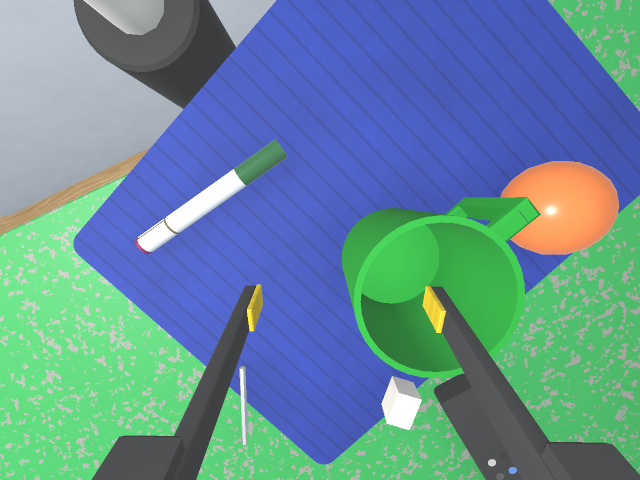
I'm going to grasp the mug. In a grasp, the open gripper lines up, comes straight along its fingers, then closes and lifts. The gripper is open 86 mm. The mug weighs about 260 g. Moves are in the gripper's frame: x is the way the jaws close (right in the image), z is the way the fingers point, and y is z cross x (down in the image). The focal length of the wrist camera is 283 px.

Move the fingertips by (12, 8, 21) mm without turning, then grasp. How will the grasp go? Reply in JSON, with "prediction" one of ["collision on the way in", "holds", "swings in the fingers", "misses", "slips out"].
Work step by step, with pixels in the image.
Open fingertips: (290, 285) and (431, 286)
Their height above the table: 70 mm
Way in: clear.
The fingers overlap it by 33 mm from their tips.
Width at the pads: 5 mm
Once gripped, the pads press on it about 10° from head-on.
Weight: about 260 g
Center of mass: (412, 265)
The pads can hold that.
Answer: {"prediction": "holds"}

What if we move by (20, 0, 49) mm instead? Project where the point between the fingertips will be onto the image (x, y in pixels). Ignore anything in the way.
(367, 254)

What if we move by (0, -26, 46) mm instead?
(339, 220)
